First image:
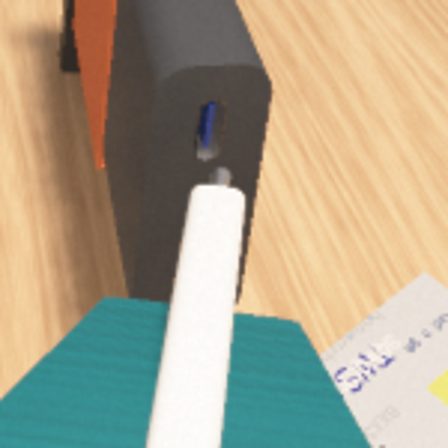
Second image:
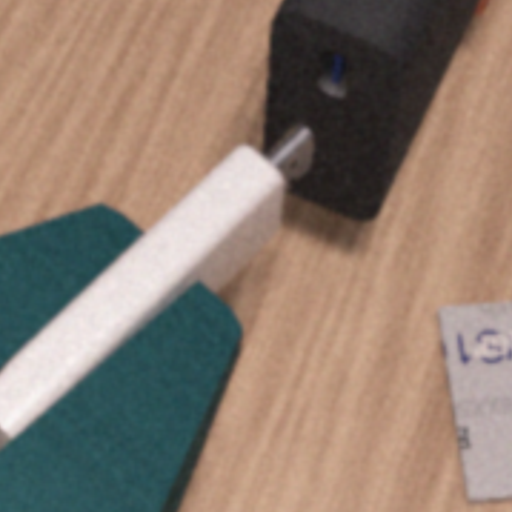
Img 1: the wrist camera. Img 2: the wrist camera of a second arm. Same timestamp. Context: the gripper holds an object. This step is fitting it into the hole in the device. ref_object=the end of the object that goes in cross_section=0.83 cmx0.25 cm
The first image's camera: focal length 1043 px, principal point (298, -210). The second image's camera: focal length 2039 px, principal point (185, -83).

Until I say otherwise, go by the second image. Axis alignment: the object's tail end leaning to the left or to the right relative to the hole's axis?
left
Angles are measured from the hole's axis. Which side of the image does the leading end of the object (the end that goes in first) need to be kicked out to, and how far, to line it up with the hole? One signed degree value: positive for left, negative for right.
18°
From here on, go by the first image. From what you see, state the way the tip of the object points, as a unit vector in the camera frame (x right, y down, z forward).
[0.02, -0.29, 0.96]
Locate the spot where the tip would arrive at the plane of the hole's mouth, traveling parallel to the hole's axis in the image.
(206, 157)
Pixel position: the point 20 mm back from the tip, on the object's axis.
(200, 321)
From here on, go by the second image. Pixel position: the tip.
(305, 145)
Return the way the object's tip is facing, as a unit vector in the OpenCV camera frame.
[0.69, -0.59, 0.42]
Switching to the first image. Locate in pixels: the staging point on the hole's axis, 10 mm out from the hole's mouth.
(227, 183)
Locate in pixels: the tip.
(218, 194)
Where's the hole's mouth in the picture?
(210, 130)
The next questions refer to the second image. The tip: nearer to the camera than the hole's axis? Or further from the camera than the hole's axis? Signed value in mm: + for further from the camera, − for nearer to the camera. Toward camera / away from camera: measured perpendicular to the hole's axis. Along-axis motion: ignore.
4.1
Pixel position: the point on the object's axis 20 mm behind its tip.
(176, 268)
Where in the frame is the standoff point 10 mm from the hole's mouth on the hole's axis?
(295, 149)
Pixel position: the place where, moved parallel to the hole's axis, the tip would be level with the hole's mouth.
(331, 93)
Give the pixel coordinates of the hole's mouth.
(333, 74)
